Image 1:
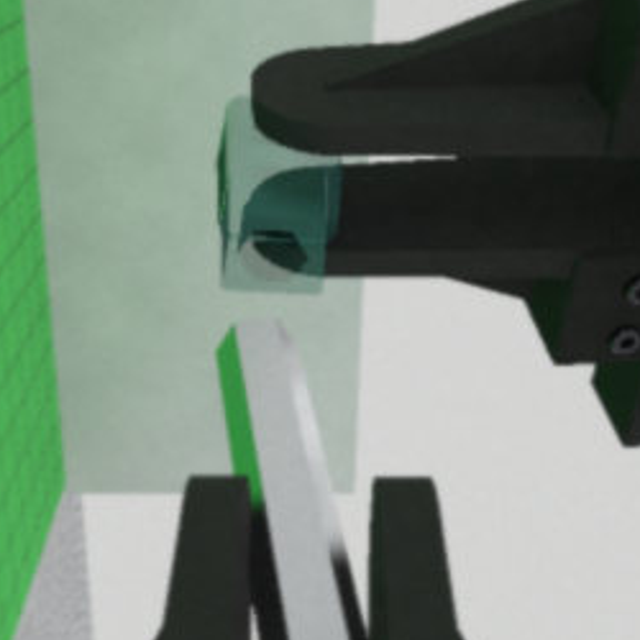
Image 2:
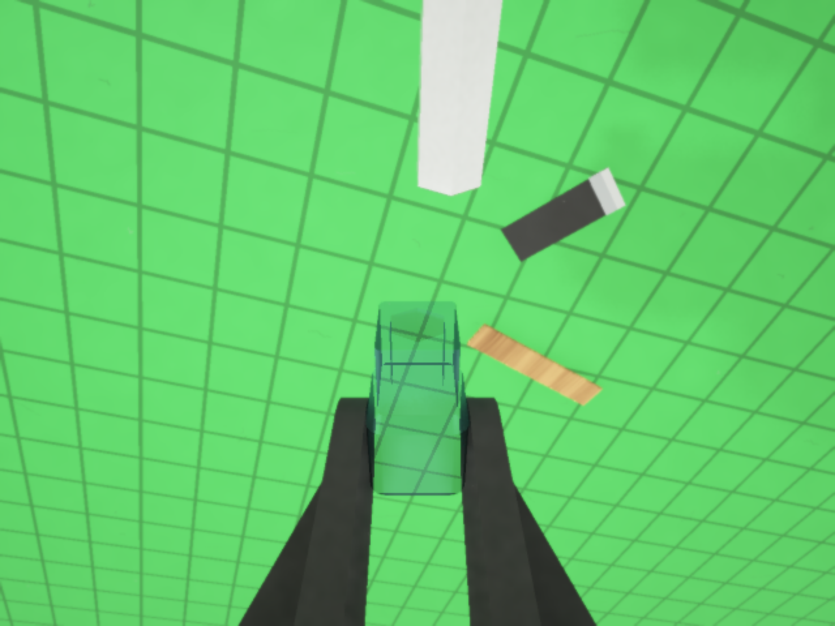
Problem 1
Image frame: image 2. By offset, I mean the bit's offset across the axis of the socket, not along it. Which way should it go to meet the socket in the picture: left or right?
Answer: Left
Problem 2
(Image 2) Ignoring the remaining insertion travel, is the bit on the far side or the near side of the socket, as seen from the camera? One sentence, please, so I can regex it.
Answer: It is on the far side.
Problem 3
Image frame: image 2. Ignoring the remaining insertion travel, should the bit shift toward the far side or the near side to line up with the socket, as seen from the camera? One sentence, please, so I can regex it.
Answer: It should shift toward the near side.
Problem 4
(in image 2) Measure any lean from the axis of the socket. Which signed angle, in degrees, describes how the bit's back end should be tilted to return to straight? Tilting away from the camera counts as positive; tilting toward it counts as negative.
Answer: +11°
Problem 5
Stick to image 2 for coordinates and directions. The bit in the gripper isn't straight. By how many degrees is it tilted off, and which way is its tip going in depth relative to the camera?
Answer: 11°, tip away from the camera
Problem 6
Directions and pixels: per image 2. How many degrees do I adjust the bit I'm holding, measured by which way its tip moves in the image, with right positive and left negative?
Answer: 2°
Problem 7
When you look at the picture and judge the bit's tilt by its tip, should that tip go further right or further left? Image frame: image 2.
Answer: The tip should go further right.
